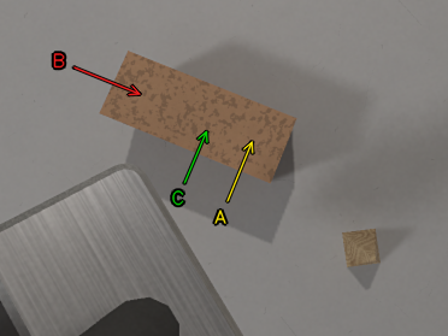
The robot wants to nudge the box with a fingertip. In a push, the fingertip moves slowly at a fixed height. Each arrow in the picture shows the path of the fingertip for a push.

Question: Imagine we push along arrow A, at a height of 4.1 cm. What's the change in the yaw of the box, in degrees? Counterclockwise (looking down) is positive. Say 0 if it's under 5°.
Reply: 34
